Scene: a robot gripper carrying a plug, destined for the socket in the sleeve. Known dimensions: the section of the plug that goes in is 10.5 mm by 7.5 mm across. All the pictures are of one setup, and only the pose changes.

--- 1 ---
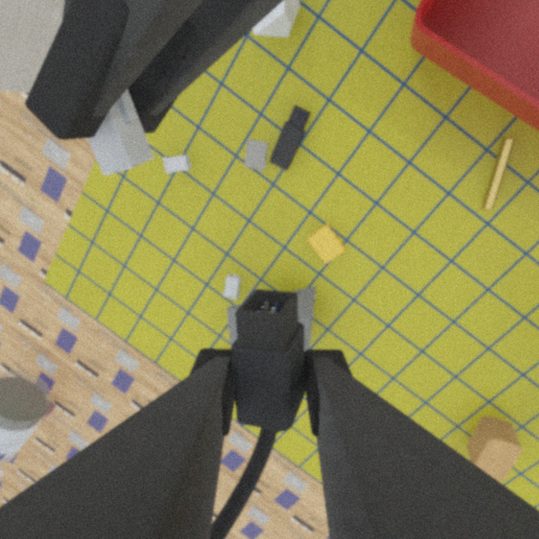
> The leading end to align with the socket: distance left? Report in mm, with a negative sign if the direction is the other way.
-26.7
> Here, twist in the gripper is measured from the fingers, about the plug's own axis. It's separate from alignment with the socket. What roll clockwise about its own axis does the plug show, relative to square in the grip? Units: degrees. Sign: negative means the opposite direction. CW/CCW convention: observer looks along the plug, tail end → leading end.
-4
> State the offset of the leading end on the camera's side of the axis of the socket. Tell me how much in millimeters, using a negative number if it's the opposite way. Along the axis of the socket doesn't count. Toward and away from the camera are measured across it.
-15.7
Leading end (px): (129, 166)
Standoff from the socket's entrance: 28.1 mm

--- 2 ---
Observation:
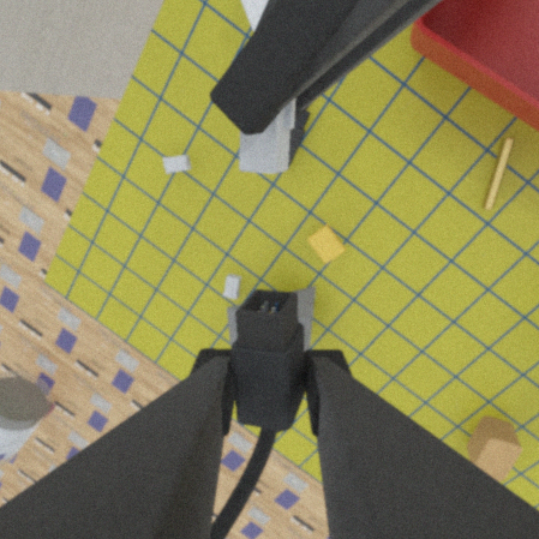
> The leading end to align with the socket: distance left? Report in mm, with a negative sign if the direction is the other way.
+0.4
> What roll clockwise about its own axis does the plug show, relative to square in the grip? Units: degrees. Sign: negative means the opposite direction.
0
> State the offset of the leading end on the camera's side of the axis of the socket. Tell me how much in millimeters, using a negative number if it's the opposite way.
-2.6
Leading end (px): (264, 170)
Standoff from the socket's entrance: 27.4 mm

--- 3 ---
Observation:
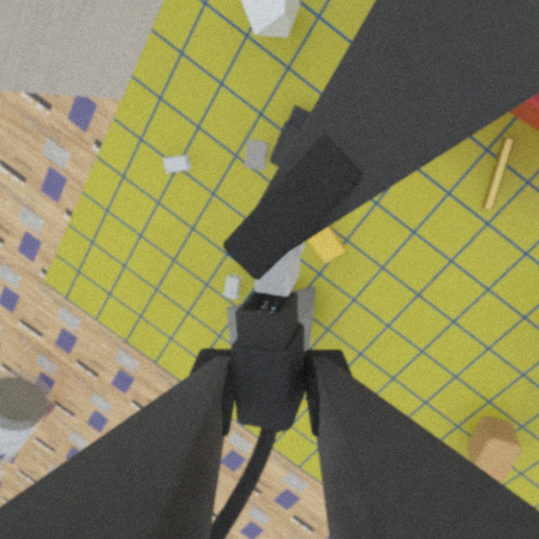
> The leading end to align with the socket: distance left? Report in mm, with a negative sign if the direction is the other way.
+2.3
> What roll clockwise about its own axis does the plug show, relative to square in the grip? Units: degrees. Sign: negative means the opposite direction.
0
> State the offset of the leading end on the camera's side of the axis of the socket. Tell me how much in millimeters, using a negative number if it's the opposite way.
-1.3
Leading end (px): (277, 283)
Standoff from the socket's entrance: 3.6 mm

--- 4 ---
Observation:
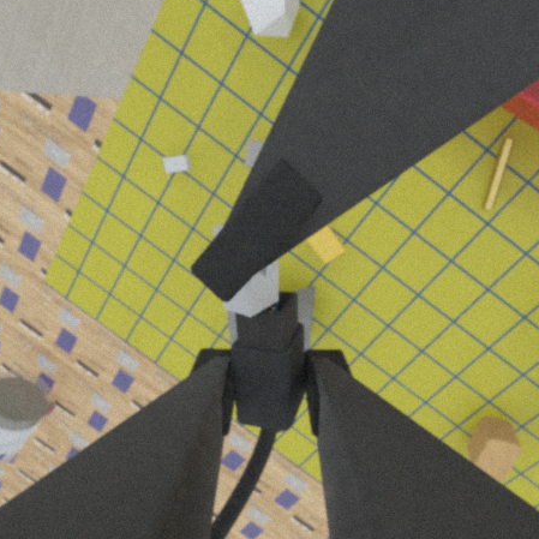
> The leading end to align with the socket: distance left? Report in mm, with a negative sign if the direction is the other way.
-3.5
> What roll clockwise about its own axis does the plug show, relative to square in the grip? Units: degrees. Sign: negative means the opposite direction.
+18
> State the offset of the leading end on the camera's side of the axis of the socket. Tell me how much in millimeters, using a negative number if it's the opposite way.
+2.3
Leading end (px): (251, 305)
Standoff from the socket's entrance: 0.2 mm

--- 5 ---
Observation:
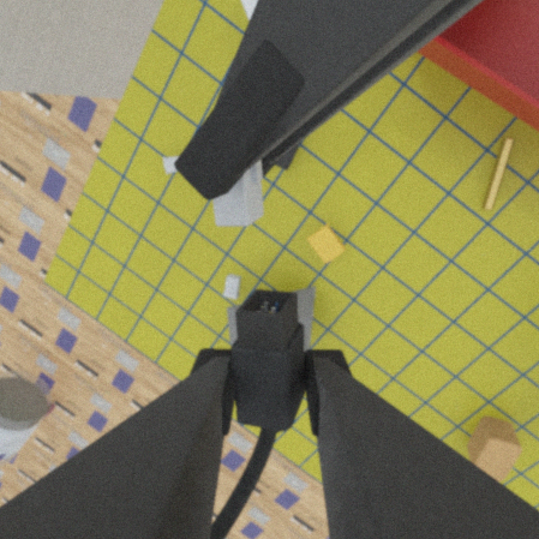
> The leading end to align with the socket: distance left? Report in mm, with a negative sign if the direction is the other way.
-5.0
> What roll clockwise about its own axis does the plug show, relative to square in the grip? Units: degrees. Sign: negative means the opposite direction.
0
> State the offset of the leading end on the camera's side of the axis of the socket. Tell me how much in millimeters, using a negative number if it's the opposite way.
-5.6
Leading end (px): (240, 220)
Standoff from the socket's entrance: 16.9 mm
